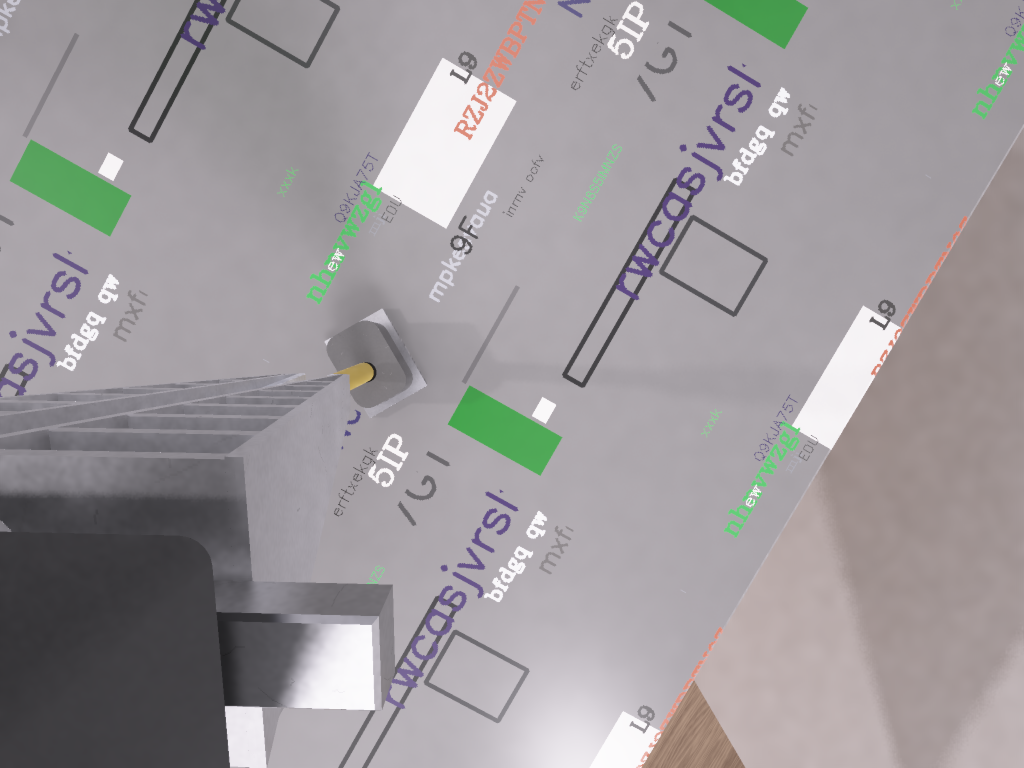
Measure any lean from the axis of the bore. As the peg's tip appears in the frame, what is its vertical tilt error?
Tip tilted up

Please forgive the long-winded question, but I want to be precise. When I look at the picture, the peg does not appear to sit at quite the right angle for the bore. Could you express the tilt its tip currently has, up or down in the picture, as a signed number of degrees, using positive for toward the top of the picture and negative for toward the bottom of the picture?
+6°

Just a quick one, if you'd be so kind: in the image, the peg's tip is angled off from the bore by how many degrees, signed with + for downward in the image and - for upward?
-6°

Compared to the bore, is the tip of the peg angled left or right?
Right.

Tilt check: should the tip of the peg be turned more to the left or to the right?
left

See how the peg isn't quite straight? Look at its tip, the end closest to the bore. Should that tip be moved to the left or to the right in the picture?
Left
